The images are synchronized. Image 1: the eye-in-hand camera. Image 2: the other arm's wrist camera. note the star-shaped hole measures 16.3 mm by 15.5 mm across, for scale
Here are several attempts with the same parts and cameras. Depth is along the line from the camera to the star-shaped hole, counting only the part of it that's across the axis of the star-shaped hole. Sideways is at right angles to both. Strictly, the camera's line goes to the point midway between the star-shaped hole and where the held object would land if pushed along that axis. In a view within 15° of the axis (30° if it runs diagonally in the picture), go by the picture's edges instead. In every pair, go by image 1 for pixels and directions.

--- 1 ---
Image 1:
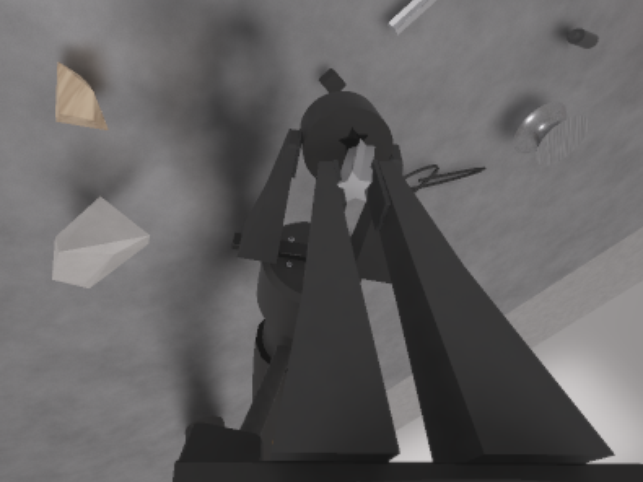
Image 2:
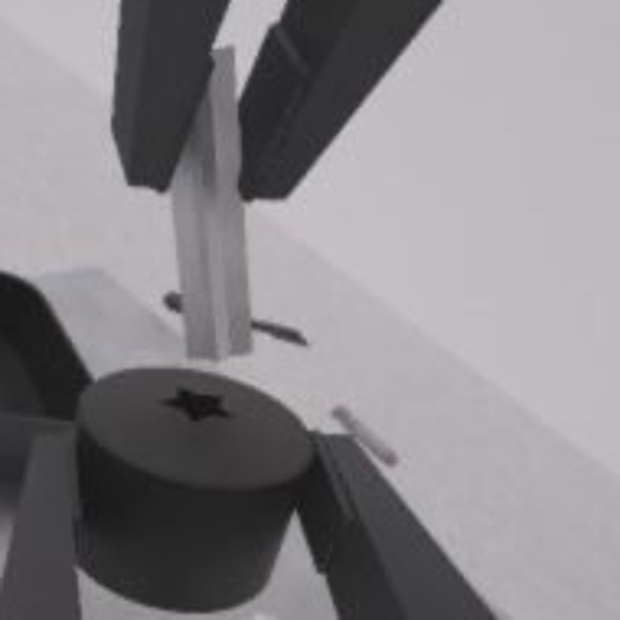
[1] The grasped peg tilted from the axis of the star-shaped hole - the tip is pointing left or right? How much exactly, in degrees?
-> 8.7° right
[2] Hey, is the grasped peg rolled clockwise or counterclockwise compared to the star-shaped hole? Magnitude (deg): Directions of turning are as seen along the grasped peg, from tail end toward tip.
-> 0.2° clockwise
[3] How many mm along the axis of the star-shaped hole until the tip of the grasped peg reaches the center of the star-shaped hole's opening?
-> 12.4 mm

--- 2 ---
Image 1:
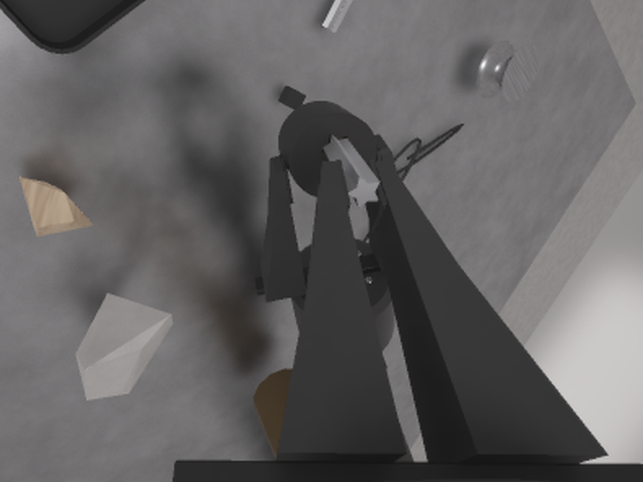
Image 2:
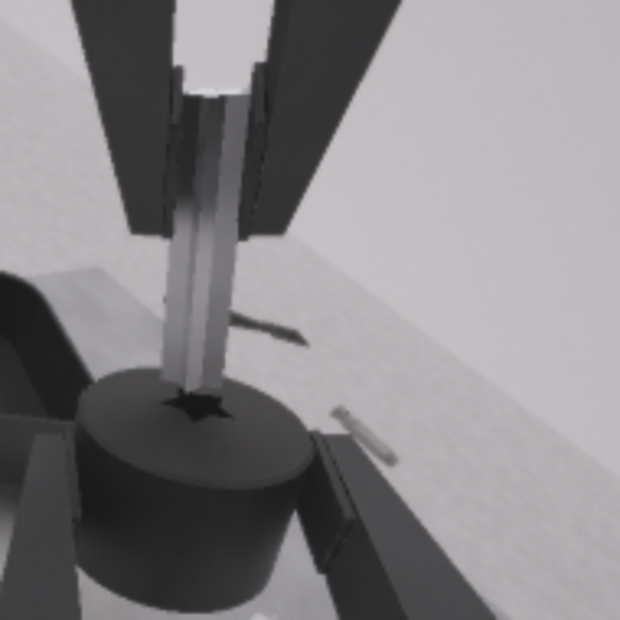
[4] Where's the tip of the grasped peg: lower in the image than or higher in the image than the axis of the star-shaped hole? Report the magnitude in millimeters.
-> 2.2 mm higher
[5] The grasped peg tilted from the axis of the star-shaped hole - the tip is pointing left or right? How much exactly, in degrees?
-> 7.7° right
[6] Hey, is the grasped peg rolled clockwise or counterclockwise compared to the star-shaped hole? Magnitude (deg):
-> 7.9° clockwise
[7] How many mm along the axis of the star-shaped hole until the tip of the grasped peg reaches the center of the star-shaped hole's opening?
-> 4.6 mm
